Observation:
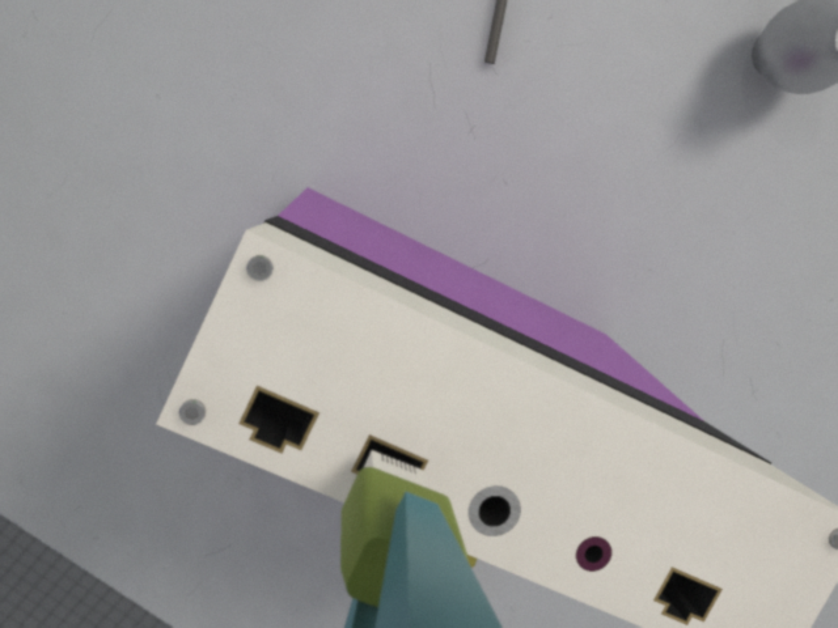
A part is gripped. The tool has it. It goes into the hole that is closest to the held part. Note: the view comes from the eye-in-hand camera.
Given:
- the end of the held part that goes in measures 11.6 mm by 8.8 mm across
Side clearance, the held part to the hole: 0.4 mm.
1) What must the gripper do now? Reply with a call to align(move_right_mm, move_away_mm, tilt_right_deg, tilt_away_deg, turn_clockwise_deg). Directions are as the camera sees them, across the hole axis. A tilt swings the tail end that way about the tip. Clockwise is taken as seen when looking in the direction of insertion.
align(0.0, 0.1, 1, -1, 2)

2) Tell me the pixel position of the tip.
(391, 474)

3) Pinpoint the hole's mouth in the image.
(389, 466)

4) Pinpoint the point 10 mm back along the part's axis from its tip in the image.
(394, 495)

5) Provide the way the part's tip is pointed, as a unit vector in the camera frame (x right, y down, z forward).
[-0.10, -0.18, 0.98]

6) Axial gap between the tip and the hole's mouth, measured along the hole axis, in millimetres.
5.0 mm

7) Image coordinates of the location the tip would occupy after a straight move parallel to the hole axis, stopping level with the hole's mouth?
(389, 465)
